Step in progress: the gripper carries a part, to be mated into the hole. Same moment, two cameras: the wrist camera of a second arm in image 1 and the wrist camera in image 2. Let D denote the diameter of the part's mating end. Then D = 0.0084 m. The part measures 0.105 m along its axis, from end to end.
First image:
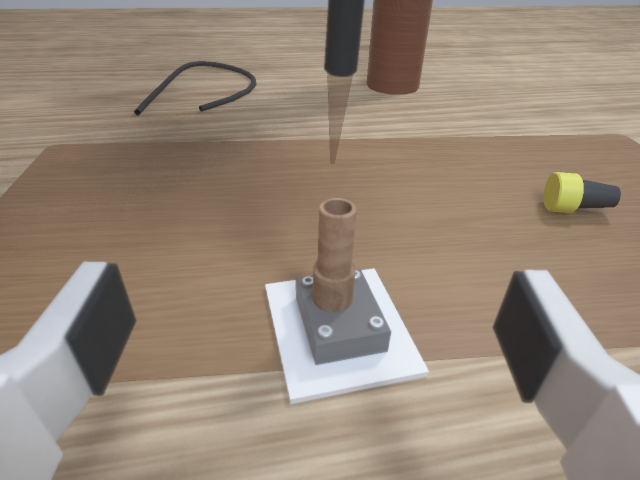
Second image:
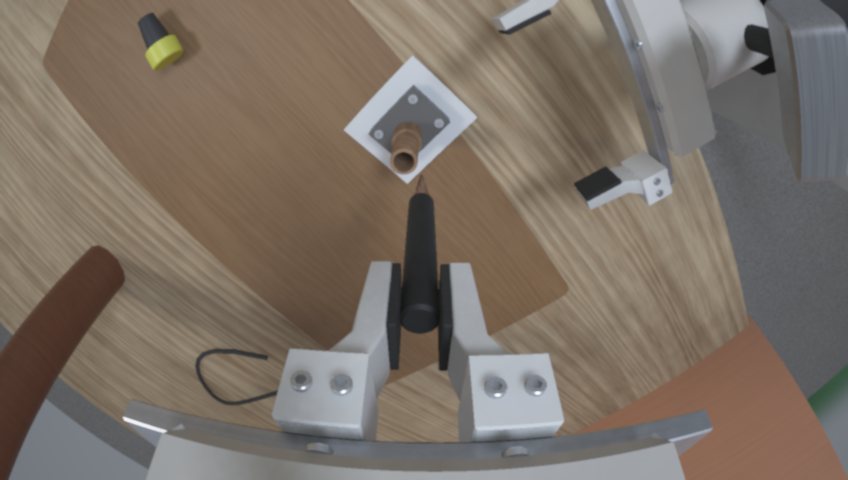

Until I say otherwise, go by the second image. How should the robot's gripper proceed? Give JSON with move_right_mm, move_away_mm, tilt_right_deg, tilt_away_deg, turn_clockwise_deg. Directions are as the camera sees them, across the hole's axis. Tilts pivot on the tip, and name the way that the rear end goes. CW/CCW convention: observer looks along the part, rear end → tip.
{"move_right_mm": -10.1, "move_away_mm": 3.2, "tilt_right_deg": 0, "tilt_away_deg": 3, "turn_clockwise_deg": 0}

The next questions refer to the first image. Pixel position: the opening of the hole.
(337, 207)

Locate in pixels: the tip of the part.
(332, 162)

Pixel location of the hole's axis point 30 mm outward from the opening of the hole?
(341, 140)

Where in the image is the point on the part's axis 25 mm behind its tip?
(338, 95)

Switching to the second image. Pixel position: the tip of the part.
(421, 176)

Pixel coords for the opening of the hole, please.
(403, 162)

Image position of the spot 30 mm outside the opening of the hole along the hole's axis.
(400, 183)

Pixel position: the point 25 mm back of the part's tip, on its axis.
(421, 196)

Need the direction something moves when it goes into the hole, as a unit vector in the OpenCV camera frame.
[0.00, -0.54, 0.84]

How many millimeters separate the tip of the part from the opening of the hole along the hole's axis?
26 mm

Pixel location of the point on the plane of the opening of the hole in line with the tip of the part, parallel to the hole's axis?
(422, 158)

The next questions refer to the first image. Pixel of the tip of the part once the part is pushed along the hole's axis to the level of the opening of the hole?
(329, 220)

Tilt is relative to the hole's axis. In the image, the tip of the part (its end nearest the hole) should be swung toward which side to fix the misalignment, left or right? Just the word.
right

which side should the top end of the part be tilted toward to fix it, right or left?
left

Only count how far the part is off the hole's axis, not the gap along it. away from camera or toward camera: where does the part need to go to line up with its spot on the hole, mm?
away from camera, 10 mm
